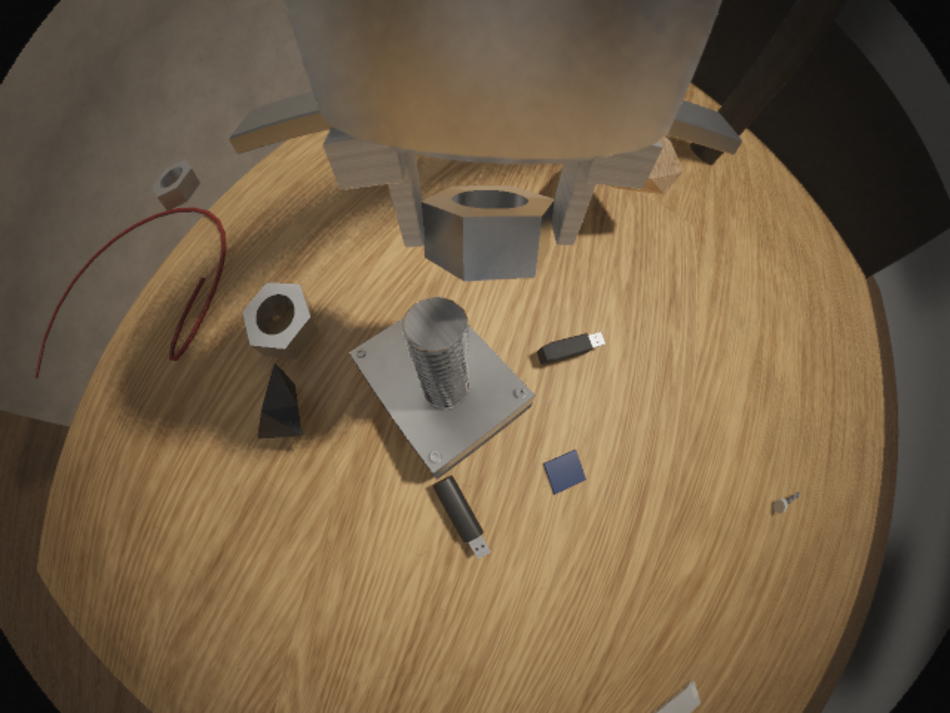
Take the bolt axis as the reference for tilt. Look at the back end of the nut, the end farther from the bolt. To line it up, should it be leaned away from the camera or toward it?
Toward it
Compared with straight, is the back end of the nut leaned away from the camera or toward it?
Away from the camera
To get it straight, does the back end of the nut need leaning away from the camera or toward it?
Toward the camera
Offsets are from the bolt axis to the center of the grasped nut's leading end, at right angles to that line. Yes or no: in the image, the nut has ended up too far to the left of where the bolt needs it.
No
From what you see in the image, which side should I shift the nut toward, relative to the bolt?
The left
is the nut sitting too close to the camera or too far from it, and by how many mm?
too far from the camera, 17.5 mm
